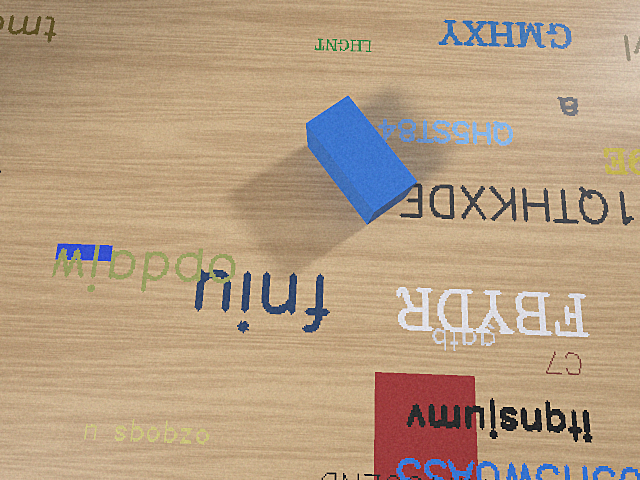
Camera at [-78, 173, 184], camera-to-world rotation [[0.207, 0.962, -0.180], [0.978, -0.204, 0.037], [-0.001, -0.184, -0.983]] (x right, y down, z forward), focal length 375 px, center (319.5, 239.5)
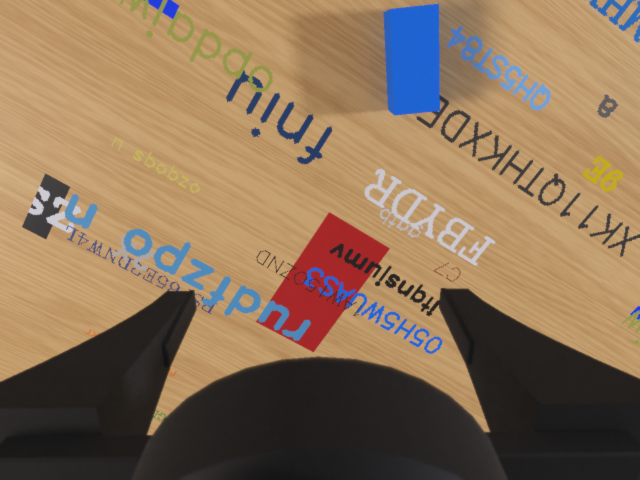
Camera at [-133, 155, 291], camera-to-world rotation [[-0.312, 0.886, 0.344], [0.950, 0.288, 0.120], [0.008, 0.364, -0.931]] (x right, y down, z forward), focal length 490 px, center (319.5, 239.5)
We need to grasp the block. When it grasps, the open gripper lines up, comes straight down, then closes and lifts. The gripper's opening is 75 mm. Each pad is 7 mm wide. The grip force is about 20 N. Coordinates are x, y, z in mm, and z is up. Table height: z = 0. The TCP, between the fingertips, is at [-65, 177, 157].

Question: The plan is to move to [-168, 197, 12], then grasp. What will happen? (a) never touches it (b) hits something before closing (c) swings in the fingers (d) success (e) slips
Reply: d

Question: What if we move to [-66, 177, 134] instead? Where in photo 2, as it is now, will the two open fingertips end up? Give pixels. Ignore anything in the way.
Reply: [212, 264] and [425, 262]

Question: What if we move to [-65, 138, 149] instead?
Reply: [79, 252] and [318, 250]

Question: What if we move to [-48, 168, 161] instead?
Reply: [150, 343] and [391, 341]

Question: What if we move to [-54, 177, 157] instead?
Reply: [187, 329] and [425, 327]
